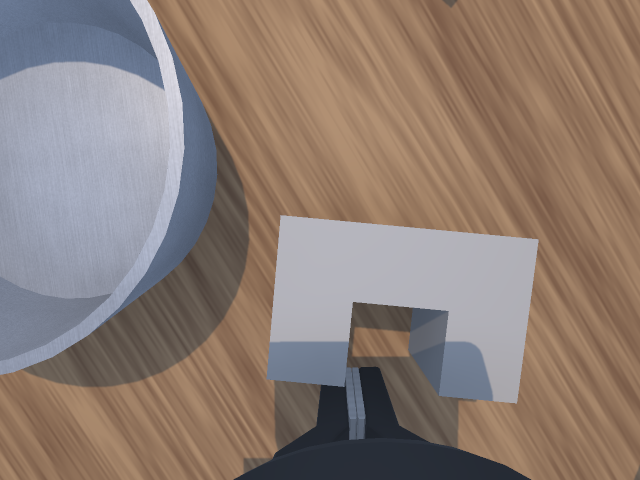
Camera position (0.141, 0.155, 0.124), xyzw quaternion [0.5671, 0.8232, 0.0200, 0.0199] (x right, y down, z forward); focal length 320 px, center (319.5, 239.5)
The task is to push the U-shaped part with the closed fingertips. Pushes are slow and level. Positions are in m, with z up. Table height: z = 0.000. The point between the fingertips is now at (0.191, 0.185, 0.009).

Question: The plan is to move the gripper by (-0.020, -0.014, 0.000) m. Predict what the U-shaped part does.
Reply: It slides, and turns clockwise by about 20° (seen from above).

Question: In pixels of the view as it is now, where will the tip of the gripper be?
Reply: (334, 315)

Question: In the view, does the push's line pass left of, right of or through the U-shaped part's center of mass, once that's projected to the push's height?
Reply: Left of it
